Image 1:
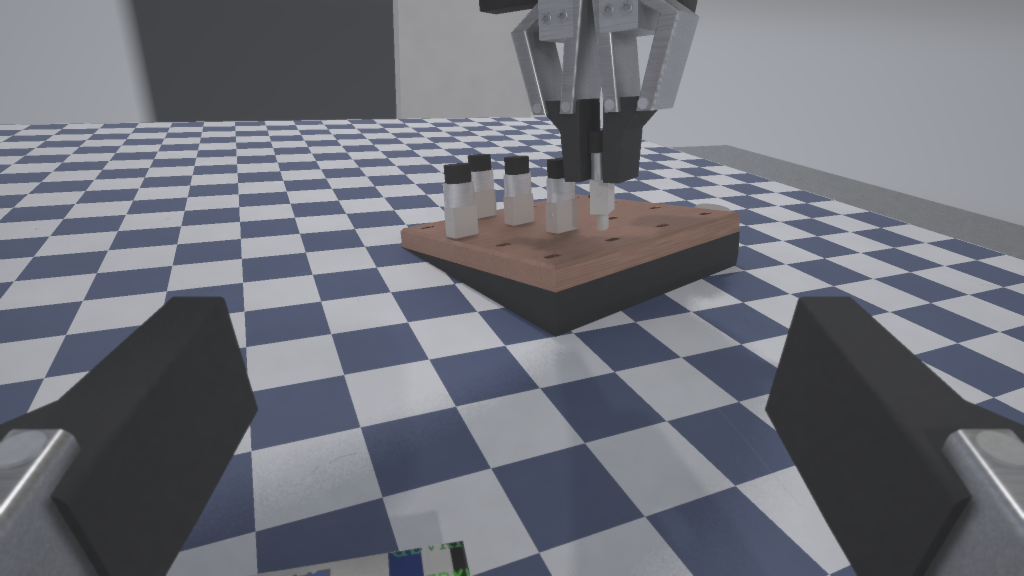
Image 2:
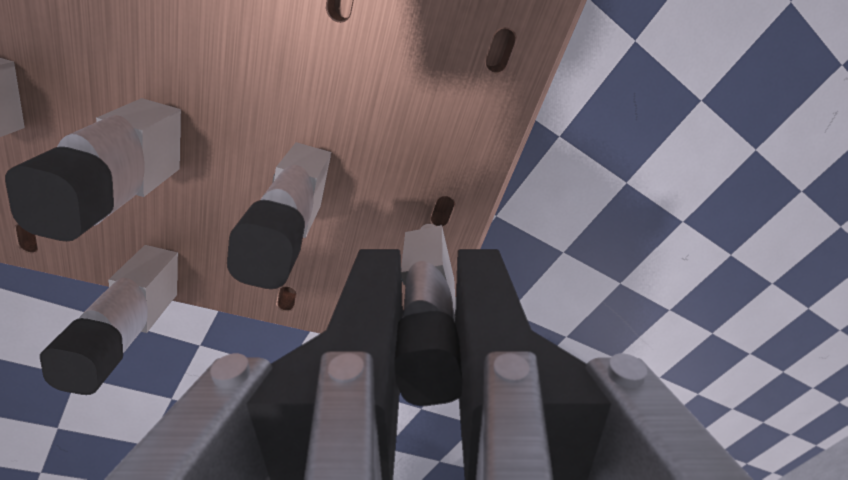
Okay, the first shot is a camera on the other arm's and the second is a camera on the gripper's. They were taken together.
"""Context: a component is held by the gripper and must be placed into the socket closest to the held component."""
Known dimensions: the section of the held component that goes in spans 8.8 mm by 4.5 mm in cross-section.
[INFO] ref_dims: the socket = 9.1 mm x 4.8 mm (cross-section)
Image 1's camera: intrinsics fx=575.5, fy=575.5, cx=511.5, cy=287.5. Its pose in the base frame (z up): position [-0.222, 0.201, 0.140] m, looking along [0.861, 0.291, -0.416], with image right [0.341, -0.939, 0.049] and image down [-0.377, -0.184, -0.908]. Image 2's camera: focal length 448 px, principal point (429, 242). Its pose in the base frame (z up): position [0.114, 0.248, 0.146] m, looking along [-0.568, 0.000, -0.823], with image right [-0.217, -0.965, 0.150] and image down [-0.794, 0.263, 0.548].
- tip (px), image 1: (602, 228)

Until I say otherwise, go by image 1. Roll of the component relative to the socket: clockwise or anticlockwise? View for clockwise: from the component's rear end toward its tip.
anticlockwise

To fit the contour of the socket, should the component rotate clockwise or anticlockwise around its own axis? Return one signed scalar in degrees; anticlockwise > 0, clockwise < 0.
-29
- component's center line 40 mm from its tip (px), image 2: (428, 349)
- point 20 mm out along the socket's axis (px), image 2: (444, 252)
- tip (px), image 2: (430, 237)
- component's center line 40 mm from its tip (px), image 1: (601, 145)

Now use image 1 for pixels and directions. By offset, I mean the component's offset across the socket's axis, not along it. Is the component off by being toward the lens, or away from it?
Toward the lens, 3 mm.

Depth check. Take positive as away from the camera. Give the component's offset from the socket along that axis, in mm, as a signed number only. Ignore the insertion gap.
-3
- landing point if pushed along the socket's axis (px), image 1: (602, 240)
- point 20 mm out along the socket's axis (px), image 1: (612, 199)
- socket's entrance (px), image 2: (442, 212)
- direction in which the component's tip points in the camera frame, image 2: [0.01, -0.51, 0.86]

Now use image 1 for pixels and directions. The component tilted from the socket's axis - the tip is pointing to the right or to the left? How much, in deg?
right, 1°
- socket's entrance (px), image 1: (612, 239)

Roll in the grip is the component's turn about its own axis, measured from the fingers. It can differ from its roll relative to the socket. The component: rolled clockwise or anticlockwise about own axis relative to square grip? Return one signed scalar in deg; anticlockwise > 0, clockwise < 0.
12
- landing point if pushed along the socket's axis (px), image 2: (430, 226)
